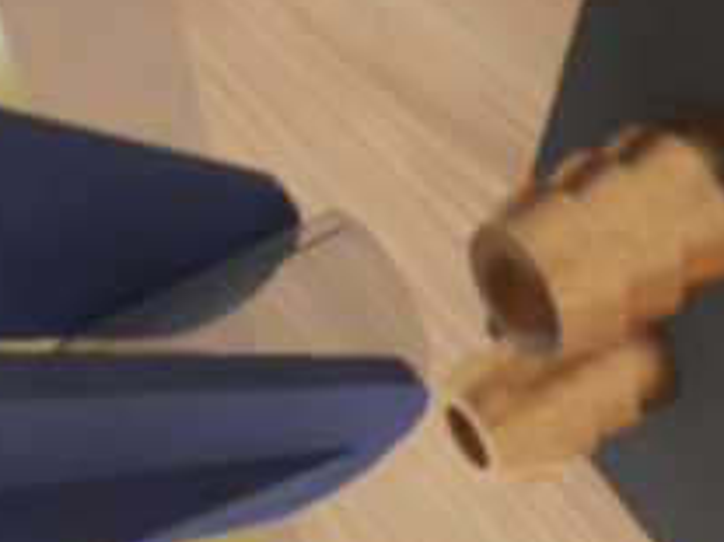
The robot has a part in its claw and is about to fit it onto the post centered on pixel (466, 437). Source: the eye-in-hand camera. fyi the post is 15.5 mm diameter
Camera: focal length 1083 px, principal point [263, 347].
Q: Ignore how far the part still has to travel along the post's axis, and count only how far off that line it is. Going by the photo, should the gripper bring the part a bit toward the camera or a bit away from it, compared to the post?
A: A bit away from the camera, 5.8 mm.
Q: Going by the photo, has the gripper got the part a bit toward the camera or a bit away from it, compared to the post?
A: A bit toward the camera, 5.8 mm.
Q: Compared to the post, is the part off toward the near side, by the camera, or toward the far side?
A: Toward the near side, 5.8 mm.
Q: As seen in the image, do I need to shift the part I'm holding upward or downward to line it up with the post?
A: downward
